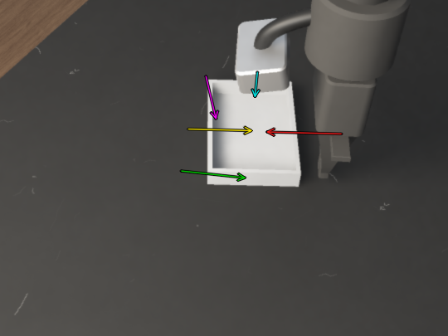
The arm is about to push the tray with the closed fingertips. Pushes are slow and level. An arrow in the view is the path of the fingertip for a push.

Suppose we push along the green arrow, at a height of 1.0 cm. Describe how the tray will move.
It slides, and turns counterclockwise by about 25° (seen from above).

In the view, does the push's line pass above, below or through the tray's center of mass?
Below it

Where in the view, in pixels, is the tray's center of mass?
(251, 133)

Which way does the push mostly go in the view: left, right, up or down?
right

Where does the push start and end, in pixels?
From (181, 170) to (244, 177)
